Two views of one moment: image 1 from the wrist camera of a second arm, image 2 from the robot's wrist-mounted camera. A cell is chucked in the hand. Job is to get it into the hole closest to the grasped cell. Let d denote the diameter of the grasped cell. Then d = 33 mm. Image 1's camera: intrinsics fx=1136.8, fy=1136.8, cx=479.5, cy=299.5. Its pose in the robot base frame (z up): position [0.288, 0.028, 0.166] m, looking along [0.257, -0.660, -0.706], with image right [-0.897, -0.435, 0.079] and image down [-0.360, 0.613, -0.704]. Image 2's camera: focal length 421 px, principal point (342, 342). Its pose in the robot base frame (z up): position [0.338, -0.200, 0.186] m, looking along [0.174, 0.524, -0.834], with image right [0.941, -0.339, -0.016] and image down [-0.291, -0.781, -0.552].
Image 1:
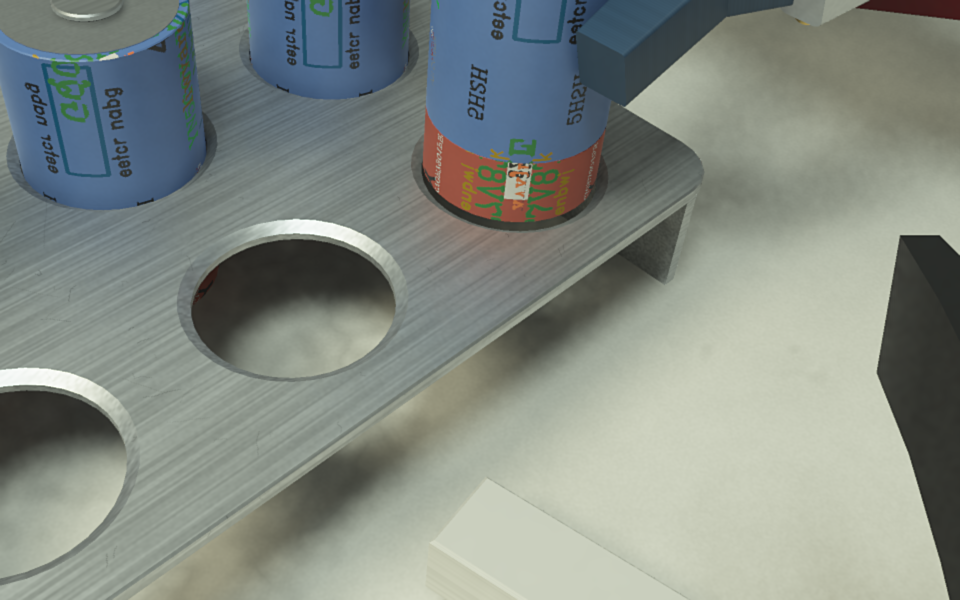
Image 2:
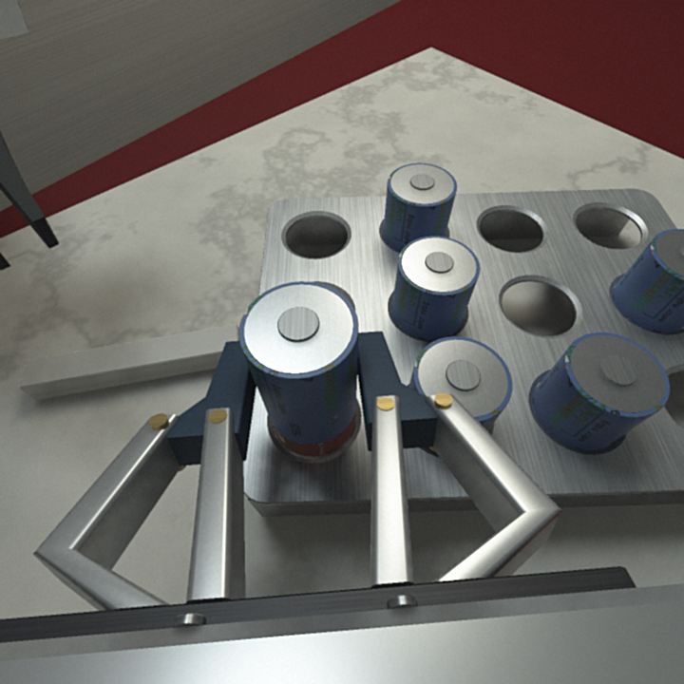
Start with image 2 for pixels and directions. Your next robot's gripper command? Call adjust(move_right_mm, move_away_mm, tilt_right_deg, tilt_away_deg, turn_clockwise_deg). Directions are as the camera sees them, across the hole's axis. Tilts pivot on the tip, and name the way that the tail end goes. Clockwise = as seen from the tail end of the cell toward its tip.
adjust(-0.1, 0.0, 0, 0, 0)

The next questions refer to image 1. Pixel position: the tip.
(509, 165)

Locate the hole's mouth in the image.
(510, 166)

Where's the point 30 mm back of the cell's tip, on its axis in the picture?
(526, 27)

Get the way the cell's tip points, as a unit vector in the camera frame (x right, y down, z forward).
[-0.08, 0.70, 0.71]

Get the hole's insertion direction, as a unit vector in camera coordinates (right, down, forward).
[-0.08, 0.70, 0.71]

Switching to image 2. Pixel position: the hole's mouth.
(314, 416)

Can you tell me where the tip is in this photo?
(314, 416)

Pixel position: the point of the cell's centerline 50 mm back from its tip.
(302, 347)

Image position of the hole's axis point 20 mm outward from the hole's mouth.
(310, 393)

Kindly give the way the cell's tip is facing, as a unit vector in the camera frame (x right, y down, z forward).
[0.02, 0.55, 0.83]

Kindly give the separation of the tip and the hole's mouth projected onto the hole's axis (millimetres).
0 mm

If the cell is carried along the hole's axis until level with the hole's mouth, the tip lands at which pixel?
(314, 416)

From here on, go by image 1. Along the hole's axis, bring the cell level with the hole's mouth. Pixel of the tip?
(509, 166)

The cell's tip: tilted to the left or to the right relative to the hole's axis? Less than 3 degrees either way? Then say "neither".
neither
